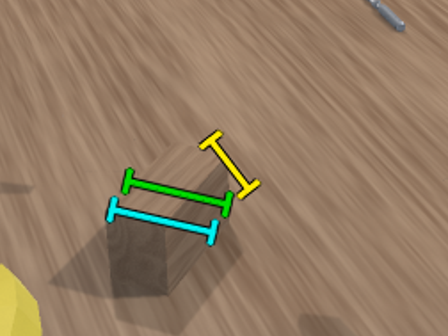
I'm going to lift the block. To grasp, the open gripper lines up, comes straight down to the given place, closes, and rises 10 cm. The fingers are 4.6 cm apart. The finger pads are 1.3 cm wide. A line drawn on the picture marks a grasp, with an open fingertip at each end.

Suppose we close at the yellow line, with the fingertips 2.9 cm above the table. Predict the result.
It slips out as the fingers close.
